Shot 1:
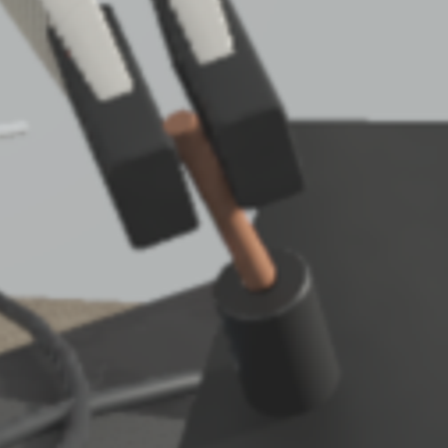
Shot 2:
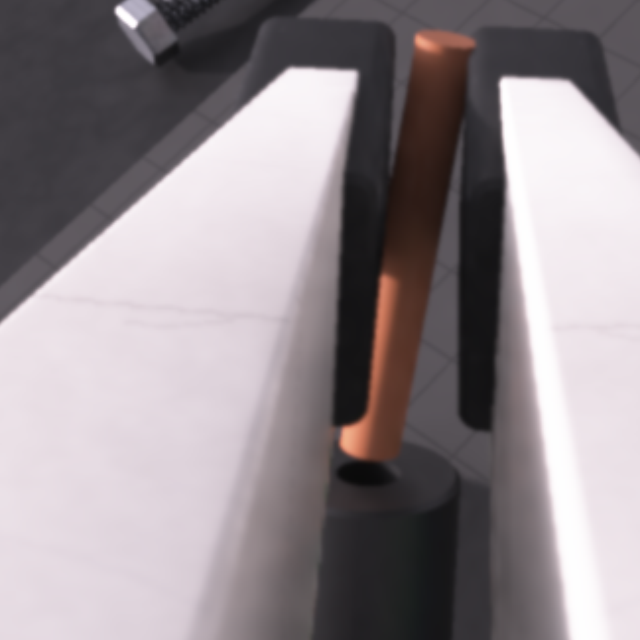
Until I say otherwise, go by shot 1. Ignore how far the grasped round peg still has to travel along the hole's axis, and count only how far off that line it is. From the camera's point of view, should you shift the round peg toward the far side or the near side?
The far side
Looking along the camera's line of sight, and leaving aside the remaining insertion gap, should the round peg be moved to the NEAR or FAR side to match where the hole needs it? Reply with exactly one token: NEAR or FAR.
FAR
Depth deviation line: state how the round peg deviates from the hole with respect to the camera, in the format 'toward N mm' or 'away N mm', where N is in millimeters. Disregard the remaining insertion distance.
toward 0.9 mm
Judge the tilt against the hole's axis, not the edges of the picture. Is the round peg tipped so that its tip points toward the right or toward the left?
Its tip points toward the right.
